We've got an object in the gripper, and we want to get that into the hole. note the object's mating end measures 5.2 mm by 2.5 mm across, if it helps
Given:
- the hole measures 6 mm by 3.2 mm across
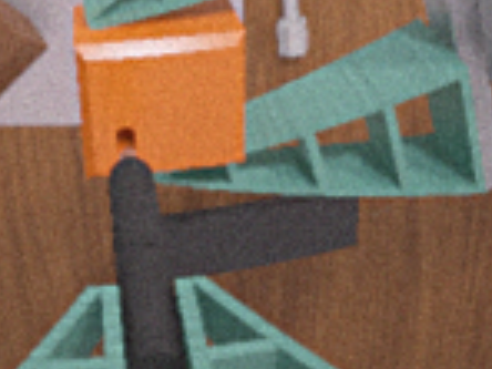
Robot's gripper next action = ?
It's lined up and straight, so push it straight in.
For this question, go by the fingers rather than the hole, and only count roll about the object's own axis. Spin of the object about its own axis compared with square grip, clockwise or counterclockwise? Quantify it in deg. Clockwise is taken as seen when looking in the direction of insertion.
Can't tell exactly from this view: somewhere between 26° clockwise and 5° counterclockwise. I'd look again from closer, or from another side.
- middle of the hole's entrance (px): (126, 141)
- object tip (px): (128, 160)
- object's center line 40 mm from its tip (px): (154, 357)
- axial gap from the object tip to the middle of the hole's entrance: 5.3 mm
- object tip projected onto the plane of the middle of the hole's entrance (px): (126, 141)
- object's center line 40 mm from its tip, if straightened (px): (154, 357)
